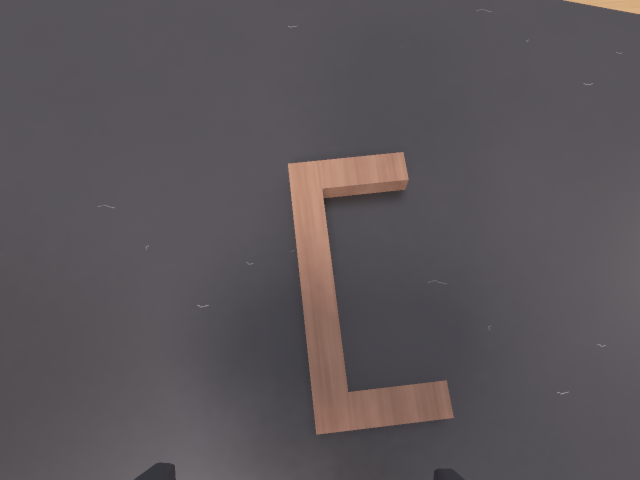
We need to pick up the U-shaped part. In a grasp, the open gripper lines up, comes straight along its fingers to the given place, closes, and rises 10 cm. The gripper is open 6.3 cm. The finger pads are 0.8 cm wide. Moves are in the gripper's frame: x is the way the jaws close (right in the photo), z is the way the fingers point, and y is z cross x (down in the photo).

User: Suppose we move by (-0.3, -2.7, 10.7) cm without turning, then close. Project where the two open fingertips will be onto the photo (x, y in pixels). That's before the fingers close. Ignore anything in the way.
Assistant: (232, 247) and (380, 249)

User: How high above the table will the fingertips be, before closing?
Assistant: 1.8 cm

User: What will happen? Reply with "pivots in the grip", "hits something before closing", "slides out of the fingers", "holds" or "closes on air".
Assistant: closes on air
